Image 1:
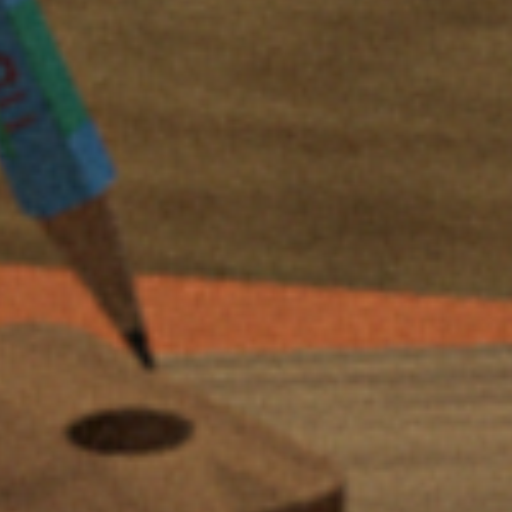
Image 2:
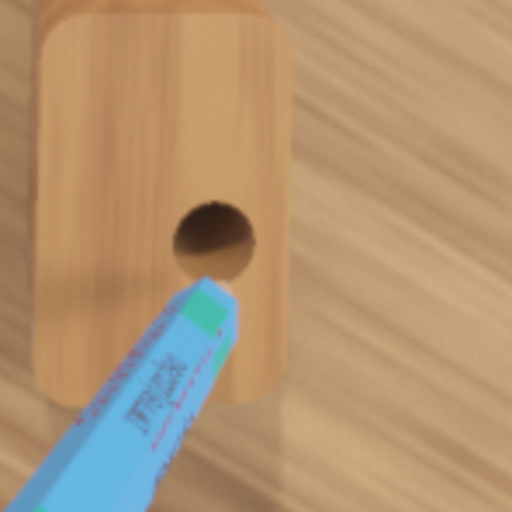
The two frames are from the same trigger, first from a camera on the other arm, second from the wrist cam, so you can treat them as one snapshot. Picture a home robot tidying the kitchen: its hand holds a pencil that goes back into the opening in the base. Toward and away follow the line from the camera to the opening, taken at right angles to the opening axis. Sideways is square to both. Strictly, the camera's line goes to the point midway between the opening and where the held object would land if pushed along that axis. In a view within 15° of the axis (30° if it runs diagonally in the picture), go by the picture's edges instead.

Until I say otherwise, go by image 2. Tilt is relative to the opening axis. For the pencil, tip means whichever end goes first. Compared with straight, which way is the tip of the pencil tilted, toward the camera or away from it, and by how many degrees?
Away from the camera, 19°

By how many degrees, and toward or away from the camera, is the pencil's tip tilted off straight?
19 degrees, away from the camera.

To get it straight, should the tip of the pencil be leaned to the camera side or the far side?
Lean it 19° to the camera side.

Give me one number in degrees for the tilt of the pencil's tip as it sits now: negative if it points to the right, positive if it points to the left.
-13°

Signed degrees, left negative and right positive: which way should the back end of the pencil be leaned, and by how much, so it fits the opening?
+13°

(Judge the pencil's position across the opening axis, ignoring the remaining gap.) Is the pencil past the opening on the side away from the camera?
Yes

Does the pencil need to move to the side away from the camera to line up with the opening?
No
